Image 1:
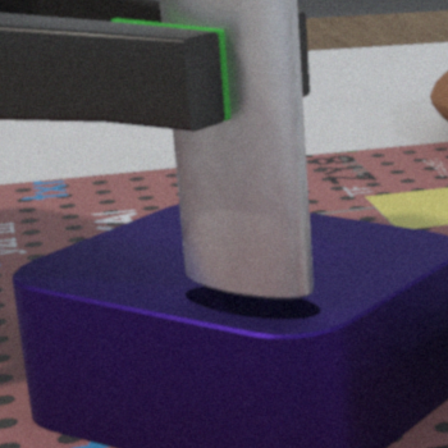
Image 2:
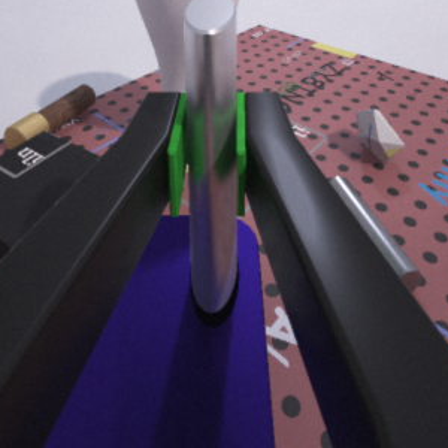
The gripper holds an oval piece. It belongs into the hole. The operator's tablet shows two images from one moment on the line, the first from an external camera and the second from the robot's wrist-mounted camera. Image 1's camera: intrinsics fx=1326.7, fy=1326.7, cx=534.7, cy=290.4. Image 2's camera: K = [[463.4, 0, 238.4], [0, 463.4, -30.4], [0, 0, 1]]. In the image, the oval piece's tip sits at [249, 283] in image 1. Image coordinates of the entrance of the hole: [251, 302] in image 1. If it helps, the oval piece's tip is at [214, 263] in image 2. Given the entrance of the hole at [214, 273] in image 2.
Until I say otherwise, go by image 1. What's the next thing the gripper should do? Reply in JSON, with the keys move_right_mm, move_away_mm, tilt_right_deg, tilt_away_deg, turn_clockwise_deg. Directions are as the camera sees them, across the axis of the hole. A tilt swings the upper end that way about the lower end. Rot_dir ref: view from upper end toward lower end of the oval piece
{"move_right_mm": 0.2, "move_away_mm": -0.2, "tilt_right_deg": 0, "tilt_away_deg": 0, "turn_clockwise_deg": -1}
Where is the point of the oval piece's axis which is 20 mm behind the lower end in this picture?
[240, 170]
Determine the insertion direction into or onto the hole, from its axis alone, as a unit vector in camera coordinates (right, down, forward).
[0.00, 0.94, 0.35]
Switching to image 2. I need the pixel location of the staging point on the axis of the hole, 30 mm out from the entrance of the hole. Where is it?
[213, 168]
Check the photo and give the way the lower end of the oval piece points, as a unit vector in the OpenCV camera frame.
[0.00, 0.97, 0.25]
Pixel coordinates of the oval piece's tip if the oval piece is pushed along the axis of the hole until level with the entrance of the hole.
[214, 274]
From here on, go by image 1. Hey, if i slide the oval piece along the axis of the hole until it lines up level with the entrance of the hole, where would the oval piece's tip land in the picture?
[250, 301]
